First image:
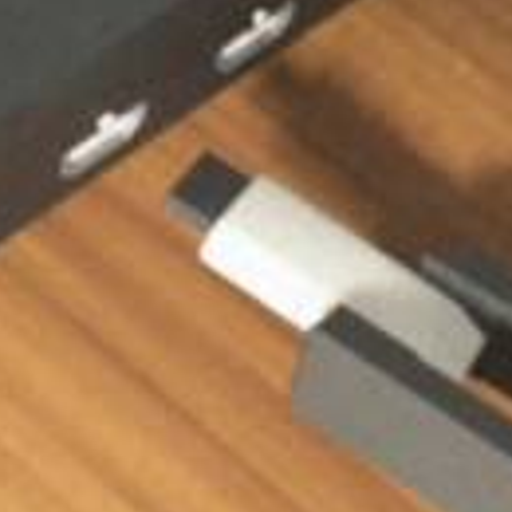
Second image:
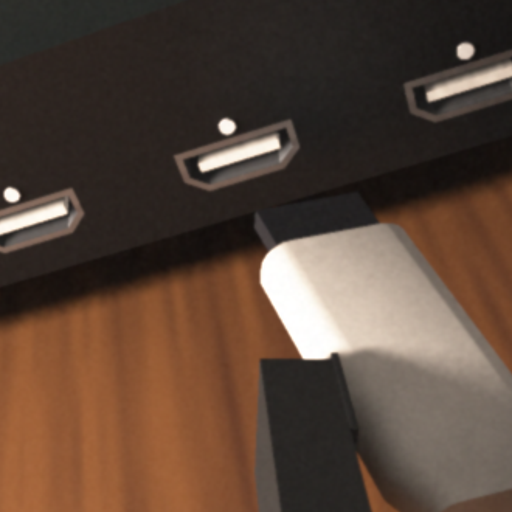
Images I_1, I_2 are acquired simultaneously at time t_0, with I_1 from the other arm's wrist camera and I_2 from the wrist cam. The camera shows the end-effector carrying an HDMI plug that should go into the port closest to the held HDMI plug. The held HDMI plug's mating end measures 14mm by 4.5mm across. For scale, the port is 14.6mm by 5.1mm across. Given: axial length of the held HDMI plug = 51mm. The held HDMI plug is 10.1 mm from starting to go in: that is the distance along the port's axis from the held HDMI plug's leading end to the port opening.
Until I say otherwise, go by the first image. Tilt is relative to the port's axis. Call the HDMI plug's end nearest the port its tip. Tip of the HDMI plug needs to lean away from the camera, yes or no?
Yes

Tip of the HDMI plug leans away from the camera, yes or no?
No

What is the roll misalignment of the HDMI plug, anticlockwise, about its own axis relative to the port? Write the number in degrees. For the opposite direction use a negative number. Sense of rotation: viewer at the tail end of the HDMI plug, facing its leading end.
-20

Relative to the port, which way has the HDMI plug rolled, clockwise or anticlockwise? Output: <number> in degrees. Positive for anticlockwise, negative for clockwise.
-20

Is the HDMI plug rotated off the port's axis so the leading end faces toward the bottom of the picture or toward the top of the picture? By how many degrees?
Down, 9°

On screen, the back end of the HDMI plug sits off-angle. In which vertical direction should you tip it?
Down

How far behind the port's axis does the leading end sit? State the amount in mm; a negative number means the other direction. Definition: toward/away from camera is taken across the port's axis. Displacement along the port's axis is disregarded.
7.5
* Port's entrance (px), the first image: x=103, y=142
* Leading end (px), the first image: x=181, y=180
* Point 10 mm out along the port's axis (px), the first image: x=149, y=185
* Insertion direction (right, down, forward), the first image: [-0.63, -0.68, 0.38]
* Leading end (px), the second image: x=304, y=214
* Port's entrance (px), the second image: x=239, y=158
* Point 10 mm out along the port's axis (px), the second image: x=242, y=199
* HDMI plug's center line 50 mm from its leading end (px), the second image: x=495, y=505
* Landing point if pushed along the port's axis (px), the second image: x=298, y=172
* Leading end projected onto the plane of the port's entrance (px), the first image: x=135, y=137

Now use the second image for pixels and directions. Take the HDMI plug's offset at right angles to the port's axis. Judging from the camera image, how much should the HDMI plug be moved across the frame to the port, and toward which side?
7.7 mm toward the left

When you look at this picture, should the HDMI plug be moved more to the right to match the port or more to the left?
left

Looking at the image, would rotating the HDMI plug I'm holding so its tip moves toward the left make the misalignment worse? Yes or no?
Yes

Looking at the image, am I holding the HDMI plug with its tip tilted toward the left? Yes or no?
Yes
